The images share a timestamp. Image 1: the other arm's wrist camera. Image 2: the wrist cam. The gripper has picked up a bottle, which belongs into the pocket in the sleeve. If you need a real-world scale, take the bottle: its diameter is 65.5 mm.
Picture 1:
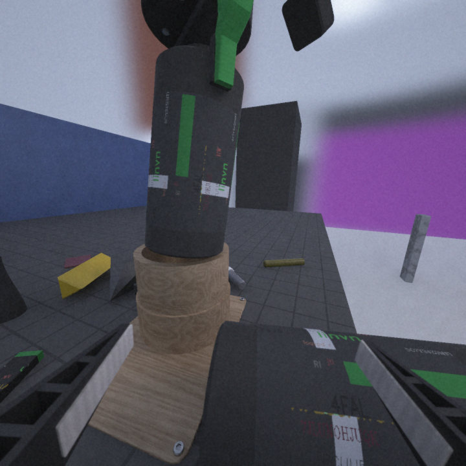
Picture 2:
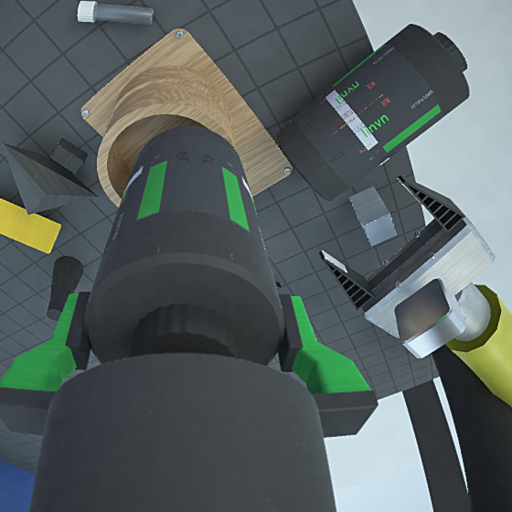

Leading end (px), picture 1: (185, 247)
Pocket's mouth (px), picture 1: (183, 247)
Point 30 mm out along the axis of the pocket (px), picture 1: (182, 216)
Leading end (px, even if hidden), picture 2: (188, 177)
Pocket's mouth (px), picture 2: (166, 169)
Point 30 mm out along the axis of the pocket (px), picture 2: (164, 197)
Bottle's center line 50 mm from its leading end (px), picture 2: (187, 217)
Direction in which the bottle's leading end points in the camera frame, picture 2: [0.00, -0.61, 0.79]
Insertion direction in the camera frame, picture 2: [0.00, -0.72, 0.69]
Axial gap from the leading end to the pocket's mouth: 4.6 mm
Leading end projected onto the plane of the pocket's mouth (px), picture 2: (188, 173)
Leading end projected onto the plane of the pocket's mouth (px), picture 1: (185, 252)
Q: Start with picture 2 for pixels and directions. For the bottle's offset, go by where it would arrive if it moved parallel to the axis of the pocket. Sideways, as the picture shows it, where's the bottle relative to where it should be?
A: Too far right
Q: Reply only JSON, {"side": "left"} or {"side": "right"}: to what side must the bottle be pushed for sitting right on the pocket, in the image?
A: {"side": "left"}
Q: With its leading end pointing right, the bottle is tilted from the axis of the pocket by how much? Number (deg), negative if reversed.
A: 1
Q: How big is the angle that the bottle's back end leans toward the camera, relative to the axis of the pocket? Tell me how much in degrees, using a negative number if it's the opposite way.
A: 8
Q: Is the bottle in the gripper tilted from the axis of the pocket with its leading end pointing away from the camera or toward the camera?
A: Away
